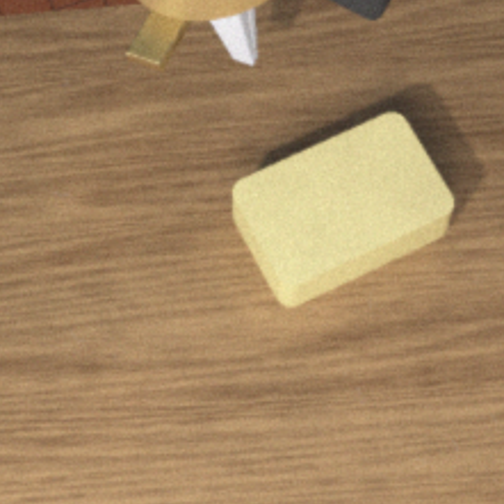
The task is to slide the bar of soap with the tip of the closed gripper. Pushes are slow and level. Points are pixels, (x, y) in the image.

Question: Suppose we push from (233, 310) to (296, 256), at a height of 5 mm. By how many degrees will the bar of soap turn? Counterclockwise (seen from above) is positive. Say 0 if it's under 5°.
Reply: 0
